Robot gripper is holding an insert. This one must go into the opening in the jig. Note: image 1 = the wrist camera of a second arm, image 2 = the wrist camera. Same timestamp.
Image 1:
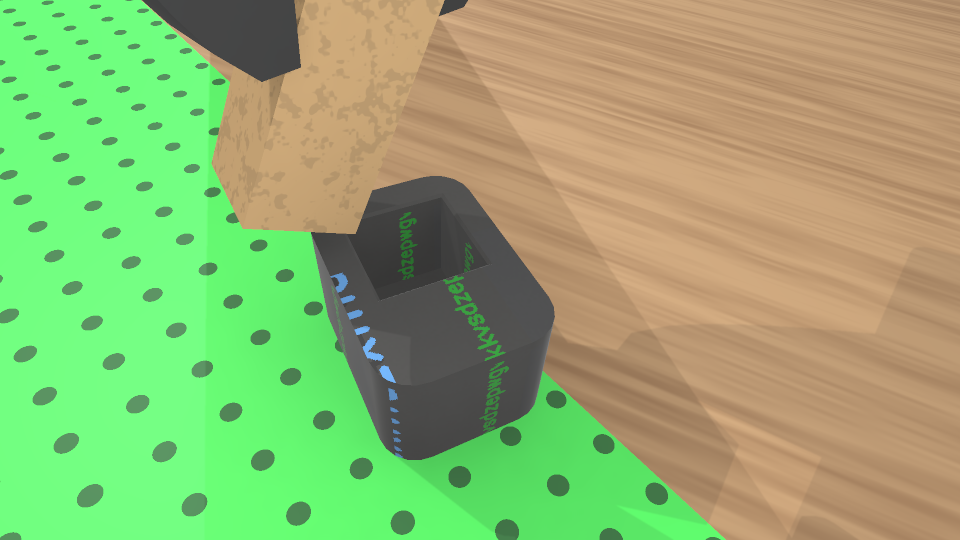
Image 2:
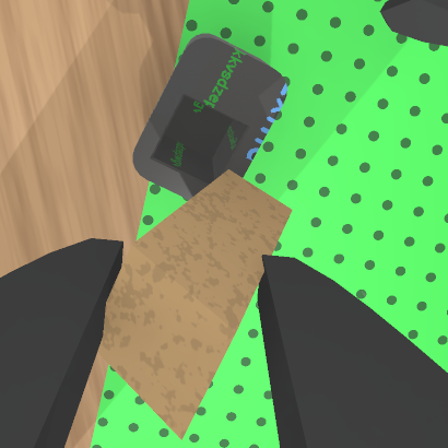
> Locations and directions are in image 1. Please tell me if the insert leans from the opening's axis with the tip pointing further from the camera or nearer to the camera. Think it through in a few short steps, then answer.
If it were straight, the insert would be seen about 51° from end-on
It's seen about 61° from end-on
Its rear end leans 61 - 51 = 10° further from the camera, so its tip points nearer to the camera
=> nearer
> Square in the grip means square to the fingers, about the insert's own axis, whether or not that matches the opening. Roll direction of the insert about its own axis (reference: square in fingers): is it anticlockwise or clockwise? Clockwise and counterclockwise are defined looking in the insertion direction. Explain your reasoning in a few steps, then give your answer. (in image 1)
Across its tip, its midline runs from [226, 194] to [335, 203]
Square in the fingers, that would run from [235, 205] to [325, 193]
So it's rolled about 20° clockwise
=> clockwise
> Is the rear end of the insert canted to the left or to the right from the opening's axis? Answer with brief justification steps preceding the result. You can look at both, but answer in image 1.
Tip at [283, 199]
30 mm back along its center line: [329, 48]
If it were straight, that would be at [248, 49]
The difference has a component of 78.8 px to the right
At about 6.45 px/mm, that's 78.8 / 6.45 = 12.2 mm
Its rear end leans asin(12.2 / 30) = 24° that way, so its tip points to the left
=> right
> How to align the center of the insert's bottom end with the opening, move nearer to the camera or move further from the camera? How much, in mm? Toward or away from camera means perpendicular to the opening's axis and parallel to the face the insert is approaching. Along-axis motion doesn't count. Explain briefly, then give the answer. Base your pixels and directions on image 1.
Image 1: tip at [283, 199], opening at [413, 242]
Image 2: tip at [244, 219], opening at [199, 142]
Let g be the gap along the axis, d the offset away from image 1's camera, and s the offset to the right in image 1
s ≈ -23.4 mm
In image 1 it looks 9.0 mm out along the axis: 0.72 g + 0.69 d + 0.09 s = 9.0
In image 2 it looks 13.4 mm across the axis (right is positive): -0.65 d - 0.76 s = 13.4
Solving: g = 9.0 mm, d = 6.7 mm
=> nearer, 6.7 mm
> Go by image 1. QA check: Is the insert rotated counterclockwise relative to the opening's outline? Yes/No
Yes
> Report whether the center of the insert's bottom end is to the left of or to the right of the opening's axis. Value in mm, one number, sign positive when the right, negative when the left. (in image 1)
-23.4
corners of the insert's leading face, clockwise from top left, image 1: [211, 163], [316, 175], [355, 234], [242, 228]
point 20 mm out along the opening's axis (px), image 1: [410, 161]
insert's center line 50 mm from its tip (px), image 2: [156, 337]
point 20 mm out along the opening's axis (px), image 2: [199, 170]
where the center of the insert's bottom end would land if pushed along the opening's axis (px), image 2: [241, 203]
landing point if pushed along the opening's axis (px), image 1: [291, 233]
